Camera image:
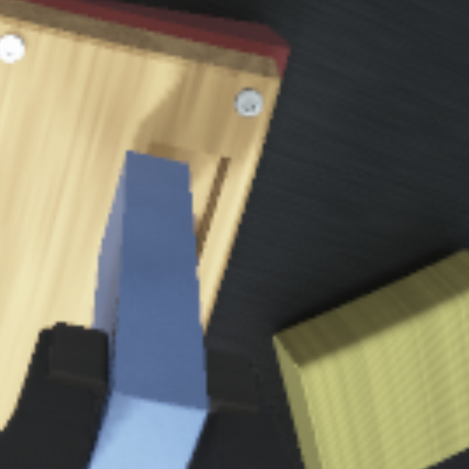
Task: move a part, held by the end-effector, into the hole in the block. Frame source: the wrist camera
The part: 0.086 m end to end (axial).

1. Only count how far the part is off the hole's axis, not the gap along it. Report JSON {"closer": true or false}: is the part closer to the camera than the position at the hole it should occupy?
{"closer": true}

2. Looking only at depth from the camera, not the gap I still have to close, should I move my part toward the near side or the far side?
Toward the far side.

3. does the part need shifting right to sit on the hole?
yes

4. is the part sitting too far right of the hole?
no

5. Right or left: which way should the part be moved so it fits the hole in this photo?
right

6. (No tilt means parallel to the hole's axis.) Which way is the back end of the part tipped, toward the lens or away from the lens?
Away from the lens

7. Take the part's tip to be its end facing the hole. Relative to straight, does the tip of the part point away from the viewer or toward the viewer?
toward
